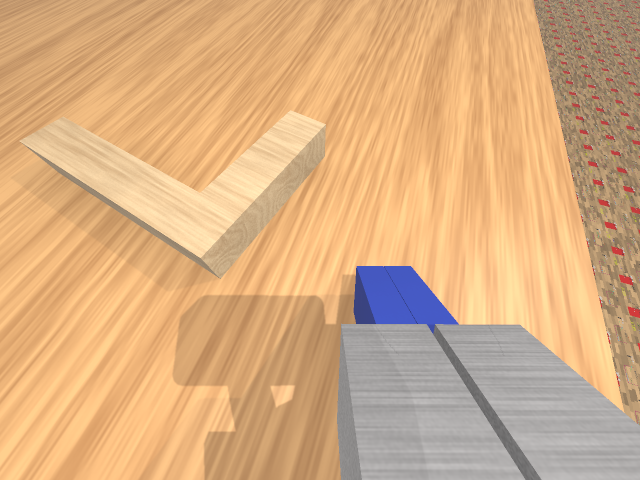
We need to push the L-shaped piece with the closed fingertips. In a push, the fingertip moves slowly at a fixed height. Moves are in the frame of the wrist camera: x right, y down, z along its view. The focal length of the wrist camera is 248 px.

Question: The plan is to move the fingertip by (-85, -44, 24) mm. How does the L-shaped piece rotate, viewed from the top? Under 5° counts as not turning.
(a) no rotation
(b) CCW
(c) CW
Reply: a
